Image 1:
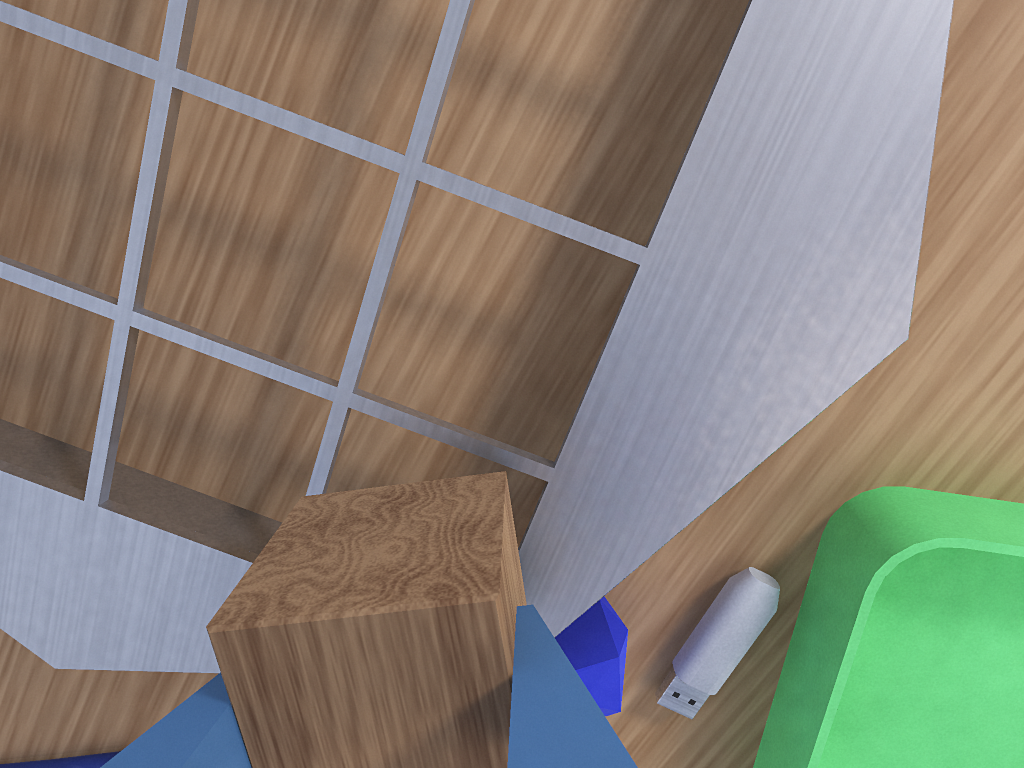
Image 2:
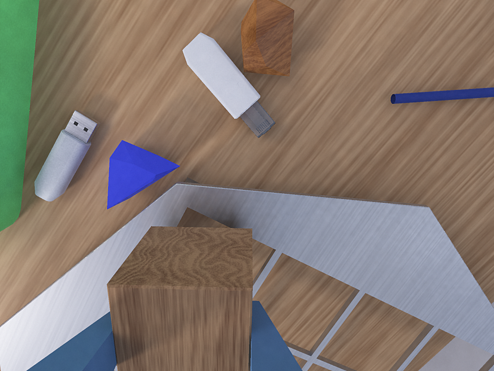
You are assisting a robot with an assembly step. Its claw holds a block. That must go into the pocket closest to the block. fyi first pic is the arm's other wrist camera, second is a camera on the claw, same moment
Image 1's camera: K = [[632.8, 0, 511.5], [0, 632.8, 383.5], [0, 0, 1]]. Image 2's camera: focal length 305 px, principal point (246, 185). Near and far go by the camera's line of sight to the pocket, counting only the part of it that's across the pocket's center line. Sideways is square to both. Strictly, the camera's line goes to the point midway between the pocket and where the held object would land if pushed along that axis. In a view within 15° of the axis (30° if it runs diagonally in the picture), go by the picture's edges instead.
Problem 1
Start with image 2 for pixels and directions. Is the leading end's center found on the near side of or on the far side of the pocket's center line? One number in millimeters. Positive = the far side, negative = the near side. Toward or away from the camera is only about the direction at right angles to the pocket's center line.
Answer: -4.7
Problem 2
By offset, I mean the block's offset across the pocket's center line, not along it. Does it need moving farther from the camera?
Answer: Yes.
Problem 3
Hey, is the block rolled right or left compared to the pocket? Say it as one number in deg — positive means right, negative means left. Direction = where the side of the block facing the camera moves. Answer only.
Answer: -28
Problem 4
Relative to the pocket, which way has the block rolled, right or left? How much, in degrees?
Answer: Left, 28 degrees
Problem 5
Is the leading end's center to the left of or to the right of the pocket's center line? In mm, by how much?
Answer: Left, 3.3 mm
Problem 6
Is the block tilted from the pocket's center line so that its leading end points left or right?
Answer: Right
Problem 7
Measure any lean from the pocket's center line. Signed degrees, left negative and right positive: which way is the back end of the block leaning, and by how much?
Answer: -4°
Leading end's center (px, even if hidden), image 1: (422, 572)
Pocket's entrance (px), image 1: (416, 532)
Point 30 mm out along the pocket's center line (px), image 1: (383, 606)
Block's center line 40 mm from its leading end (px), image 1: (388, 700)
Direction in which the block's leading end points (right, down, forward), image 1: [0.01, -0.28, 0.96]
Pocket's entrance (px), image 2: (209, 268)
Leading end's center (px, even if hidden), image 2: (202, 271)
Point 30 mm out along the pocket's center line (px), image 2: (206, 306)
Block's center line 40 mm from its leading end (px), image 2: (186, 331)
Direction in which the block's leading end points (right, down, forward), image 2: [0.01, -0.28, 0.96]
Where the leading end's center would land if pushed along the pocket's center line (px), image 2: (204, 260)
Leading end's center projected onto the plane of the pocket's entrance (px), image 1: (431, 549)
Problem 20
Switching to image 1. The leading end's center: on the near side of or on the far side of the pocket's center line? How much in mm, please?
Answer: Far side, 3.0 mm
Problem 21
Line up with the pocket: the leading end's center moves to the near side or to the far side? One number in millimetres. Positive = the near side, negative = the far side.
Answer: 3.0
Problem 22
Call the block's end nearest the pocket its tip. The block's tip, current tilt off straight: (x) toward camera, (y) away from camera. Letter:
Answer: y
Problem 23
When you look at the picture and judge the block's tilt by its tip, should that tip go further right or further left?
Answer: The tip should go further right.
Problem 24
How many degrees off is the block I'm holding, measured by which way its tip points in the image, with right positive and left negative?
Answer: -4°
